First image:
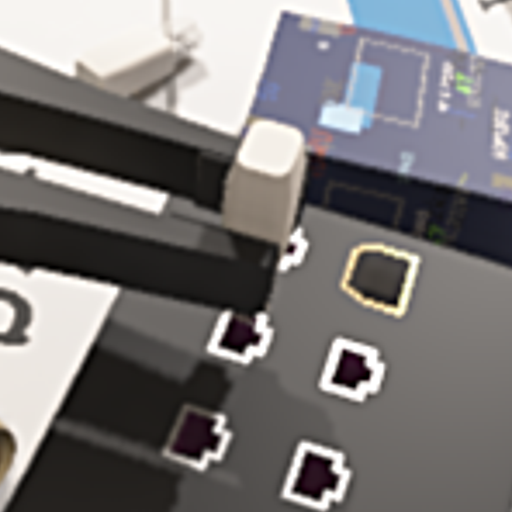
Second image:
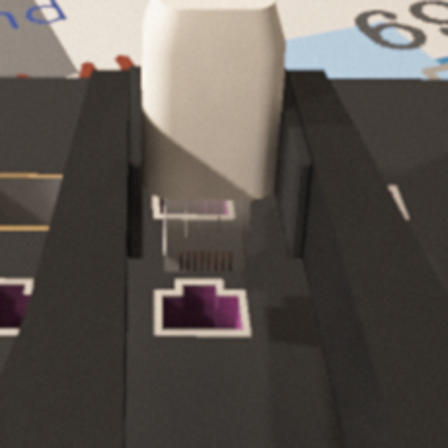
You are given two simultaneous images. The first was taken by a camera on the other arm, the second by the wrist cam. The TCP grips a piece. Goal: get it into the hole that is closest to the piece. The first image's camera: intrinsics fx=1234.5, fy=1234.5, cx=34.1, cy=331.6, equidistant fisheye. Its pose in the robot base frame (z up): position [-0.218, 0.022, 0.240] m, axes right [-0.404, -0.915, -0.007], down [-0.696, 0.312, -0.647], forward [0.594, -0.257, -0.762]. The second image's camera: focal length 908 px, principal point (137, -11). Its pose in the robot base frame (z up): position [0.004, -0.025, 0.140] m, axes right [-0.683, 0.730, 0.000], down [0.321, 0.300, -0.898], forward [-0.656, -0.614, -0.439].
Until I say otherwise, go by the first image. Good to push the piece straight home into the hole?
Yes. It's lined up and straight, so push it straight in.
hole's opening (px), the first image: (237, 333)
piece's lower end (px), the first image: (244, 300)
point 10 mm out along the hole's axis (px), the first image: (243, 303)
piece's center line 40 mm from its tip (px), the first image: (268, 160)
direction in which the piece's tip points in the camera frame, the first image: [0.01, 0.65, 0.76]
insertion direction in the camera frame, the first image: [0.01, 0.65, 0.76]
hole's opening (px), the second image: (201, 312)
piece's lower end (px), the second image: (203, 256)
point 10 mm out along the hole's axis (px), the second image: (203, 261)
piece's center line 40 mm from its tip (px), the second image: (213, 13)
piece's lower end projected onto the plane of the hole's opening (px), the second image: (201, 311)
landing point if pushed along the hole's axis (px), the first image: (238, 333)
